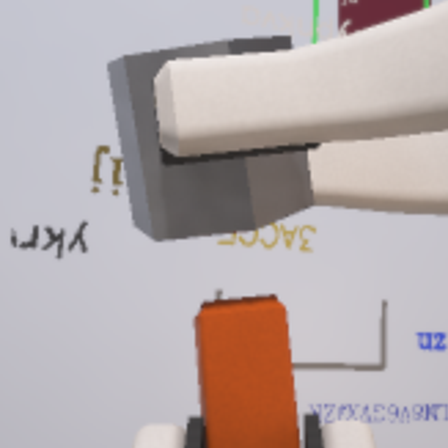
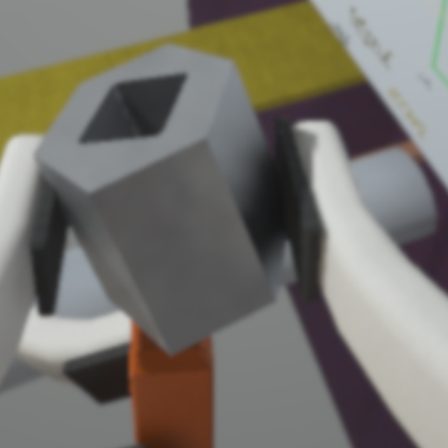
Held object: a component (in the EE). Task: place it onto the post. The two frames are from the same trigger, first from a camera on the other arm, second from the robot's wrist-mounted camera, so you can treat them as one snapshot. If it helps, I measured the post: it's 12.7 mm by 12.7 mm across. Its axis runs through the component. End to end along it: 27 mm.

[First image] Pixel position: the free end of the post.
x=236, y=299
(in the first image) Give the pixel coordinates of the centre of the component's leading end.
x=222, y=217
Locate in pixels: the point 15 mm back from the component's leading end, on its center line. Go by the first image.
x=208, y=125
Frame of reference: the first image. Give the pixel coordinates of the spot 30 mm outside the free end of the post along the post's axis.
x=220, y=109
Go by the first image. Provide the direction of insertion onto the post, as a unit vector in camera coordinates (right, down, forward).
[0.10, 0.96, -0.26]
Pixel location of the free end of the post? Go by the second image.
x=170, y=321
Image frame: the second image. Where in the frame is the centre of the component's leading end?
x=202, y=254
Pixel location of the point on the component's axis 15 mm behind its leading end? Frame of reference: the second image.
x=166, y=176
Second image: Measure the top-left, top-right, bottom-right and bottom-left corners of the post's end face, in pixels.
x=138, y=291, x=201, y=287, x=206, y=354, x=136, y=358
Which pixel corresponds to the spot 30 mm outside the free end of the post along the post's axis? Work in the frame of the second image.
x=164, y=173
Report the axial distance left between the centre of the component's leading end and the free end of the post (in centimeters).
1.34
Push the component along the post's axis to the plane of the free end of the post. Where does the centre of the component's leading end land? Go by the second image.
x=203, y=315
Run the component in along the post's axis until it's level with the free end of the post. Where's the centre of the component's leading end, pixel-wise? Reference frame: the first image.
x=229, y=301
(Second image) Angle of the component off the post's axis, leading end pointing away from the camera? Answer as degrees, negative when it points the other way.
-6
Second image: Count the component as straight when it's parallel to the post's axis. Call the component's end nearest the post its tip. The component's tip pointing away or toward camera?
toward
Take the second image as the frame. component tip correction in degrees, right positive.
-19
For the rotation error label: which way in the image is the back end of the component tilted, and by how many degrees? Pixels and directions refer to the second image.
Left, 19°
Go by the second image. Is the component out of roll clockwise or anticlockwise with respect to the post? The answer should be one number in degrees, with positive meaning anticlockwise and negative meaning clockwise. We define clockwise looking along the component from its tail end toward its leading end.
-19
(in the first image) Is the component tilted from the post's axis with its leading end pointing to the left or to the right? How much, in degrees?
4° right
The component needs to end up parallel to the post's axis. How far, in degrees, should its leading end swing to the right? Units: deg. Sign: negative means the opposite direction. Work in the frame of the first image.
-4
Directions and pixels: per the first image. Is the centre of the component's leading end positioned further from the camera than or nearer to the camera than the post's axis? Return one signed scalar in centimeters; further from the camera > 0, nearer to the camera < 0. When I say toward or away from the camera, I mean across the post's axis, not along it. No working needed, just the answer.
0.51
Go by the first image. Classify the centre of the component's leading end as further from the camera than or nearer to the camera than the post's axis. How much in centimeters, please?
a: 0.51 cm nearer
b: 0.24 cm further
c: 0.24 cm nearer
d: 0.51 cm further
d
